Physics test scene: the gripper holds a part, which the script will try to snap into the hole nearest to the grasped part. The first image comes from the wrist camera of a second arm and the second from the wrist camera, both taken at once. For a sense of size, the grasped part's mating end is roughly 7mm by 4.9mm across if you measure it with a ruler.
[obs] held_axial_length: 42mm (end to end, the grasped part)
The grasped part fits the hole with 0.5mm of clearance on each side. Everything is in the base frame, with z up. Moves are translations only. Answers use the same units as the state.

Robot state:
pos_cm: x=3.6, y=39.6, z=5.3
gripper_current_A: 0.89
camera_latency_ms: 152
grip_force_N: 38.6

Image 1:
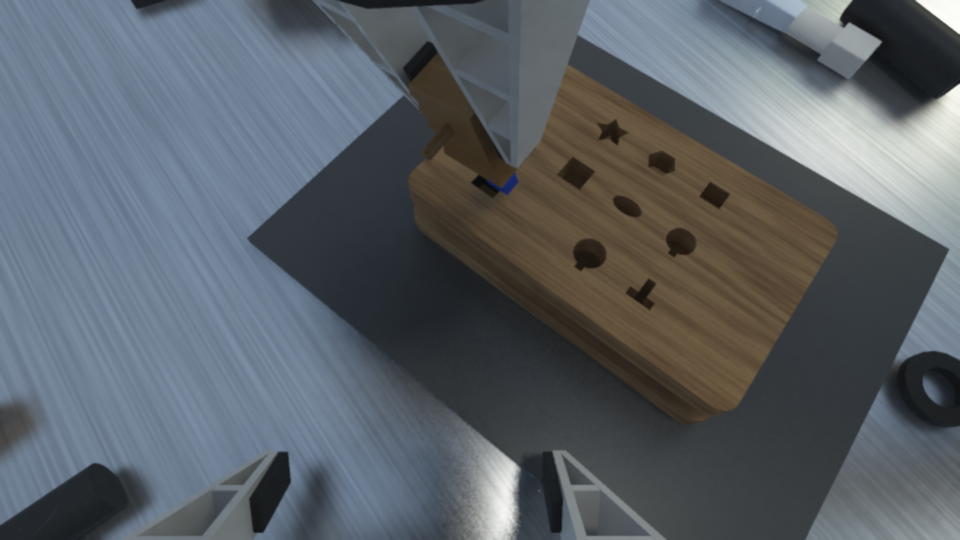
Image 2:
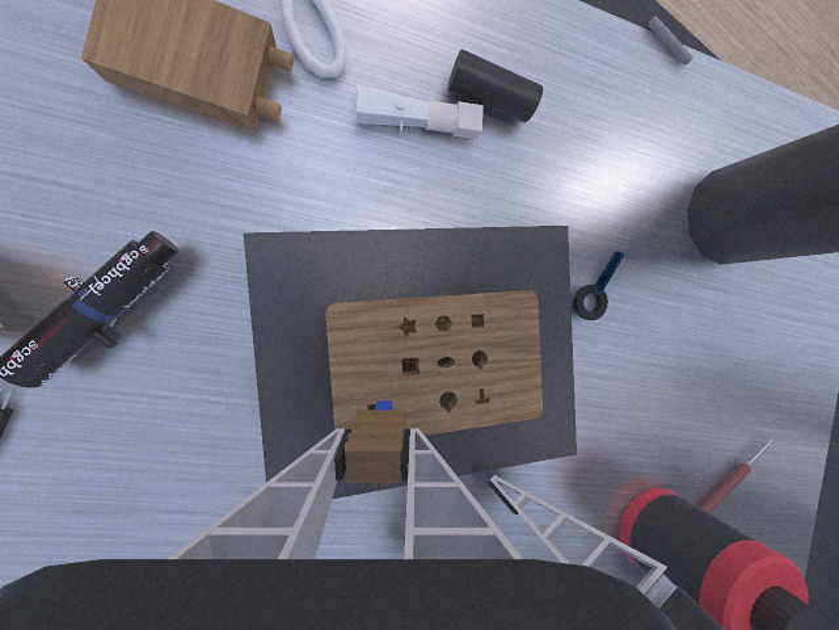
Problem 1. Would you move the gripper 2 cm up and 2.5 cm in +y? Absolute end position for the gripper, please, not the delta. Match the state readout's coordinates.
x=3.6, y=42.1, z=7.3
